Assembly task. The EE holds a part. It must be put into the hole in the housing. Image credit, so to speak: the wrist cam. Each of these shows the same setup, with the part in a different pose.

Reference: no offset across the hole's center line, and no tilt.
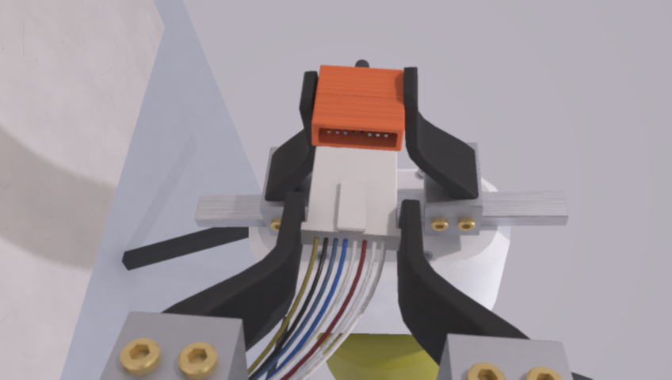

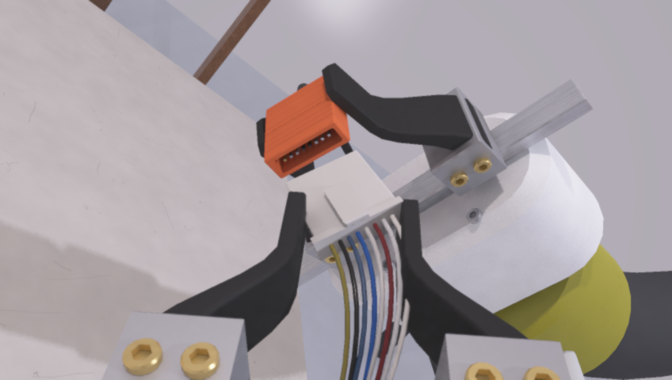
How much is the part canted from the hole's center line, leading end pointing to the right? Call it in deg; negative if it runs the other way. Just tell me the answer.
-16
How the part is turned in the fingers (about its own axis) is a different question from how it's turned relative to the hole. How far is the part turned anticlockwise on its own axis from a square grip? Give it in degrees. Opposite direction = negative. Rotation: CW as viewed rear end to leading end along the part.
20
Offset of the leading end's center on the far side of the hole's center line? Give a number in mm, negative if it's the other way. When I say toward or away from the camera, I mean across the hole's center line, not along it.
-2.4
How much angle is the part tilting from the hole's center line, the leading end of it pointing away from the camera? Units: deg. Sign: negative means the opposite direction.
10
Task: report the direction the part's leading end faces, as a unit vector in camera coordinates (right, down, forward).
[-0.34, -0.49, 0.80]

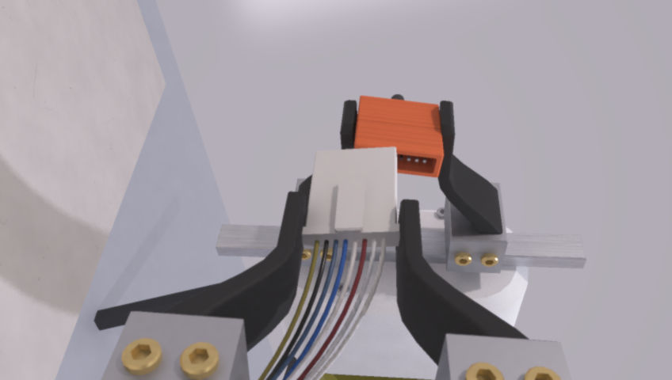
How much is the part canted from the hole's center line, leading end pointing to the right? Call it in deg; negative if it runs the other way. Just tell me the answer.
-1
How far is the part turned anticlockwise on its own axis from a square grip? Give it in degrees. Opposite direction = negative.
9
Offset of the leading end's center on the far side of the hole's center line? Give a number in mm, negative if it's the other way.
-7.1
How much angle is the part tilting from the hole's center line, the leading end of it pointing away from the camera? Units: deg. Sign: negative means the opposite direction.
-7
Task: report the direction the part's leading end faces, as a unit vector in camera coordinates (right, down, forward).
[0.06, -0.74, 0.67]

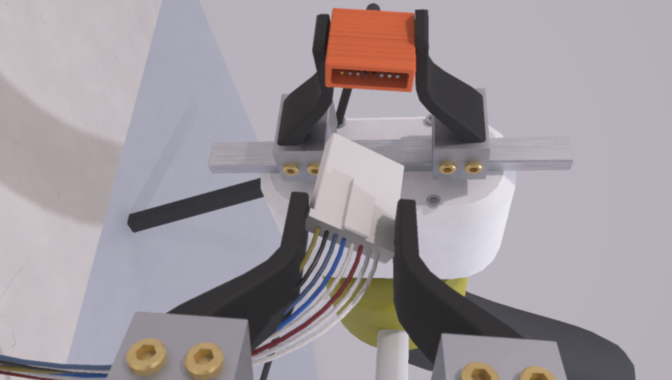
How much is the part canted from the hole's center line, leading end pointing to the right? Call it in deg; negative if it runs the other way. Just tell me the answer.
6
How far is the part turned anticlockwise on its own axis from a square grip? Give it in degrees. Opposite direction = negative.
-25
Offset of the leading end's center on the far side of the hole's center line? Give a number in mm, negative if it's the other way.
5.7
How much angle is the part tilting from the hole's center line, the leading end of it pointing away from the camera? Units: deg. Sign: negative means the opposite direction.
2
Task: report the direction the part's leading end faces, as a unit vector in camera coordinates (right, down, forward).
[0.16, -0.75, 0.64]

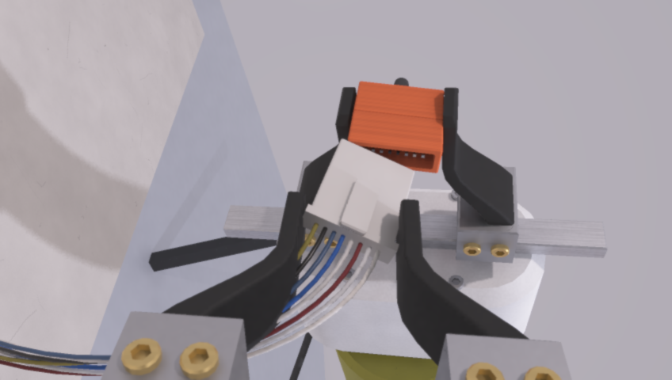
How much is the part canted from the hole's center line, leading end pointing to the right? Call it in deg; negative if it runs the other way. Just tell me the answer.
8
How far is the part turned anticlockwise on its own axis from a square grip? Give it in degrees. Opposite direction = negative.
-17
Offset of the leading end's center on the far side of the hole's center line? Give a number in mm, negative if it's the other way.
0.3
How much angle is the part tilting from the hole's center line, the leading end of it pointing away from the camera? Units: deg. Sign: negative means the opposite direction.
2
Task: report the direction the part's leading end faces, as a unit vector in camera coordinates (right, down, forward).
[0.26, -0.67, 0.69]

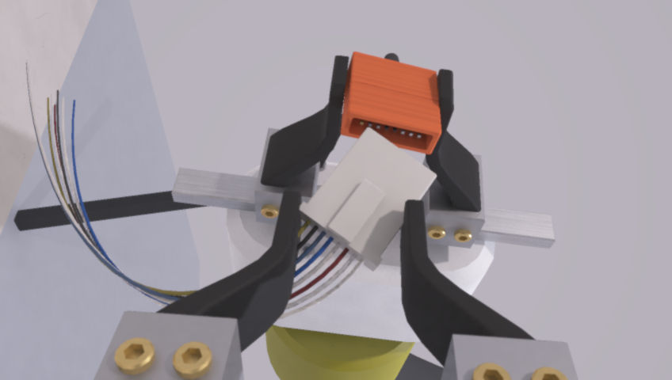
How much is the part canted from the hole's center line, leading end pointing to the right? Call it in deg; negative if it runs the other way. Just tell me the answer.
32
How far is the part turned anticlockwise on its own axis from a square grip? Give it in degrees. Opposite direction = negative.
-9
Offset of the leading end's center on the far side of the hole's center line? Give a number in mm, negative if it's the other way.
1.1
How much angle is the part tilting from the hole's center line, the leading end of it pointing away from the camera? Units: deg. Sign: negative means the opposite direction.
-14
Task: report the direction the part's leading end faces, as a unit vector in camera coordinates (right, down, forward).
[0.57, -0.74, 0.36]

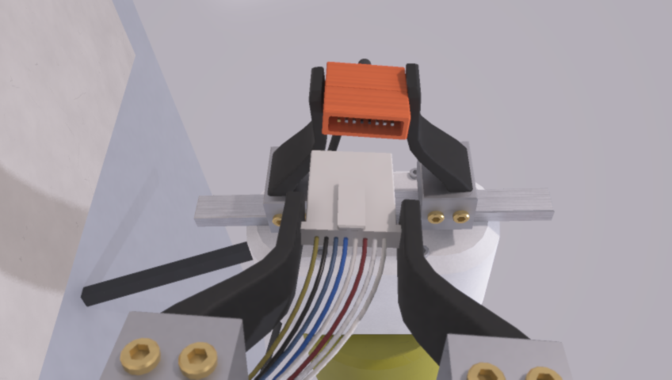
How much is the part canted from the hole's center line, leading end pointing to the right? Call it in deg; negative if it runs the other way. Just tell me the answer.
0
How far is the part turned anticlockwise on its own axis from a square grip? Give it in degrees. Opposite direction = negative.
0
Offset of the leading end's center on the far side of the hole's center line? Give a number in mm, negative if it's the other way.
-1.8
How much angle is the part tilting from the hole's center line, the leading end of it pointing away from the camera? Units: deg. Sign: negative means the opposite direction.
0
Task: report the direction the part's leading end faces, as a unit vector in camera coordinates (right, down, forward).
[0.01, -0.70, 0.72]
